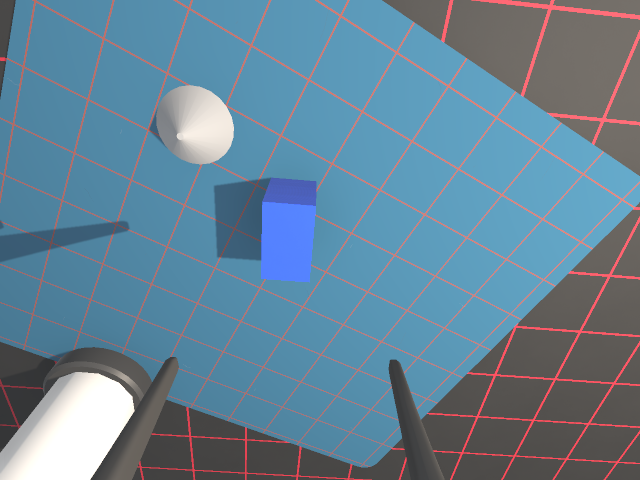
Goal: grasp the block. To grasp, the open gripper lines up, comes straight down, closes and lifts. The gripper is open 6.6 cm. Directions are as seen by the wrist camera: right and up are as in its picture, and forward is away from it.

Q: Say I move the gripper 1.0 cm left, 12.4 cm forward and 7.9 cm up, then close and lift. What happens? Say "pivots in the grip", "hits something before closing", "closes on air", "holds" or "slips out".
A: closes on air

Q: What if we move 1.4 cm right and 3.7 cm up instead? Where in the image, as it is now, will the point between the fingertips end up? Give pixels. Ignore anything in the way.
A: [329, 246]

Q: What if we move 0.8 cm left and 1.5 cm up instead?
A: [258, 316]

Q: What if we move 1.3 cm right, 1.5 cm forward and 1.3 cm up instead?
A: [324, 314]

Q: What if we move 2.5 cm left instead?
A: [202, 363]

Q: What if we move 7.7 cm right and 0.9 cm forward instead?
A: [516, 355]

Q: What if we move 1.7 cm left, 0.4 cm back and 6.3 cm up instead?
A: [226, 161]

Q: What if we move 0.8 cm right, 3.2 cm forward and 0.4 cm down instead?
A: [311, 346]

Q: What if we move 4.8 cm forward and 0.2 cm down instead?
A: [294, 333]
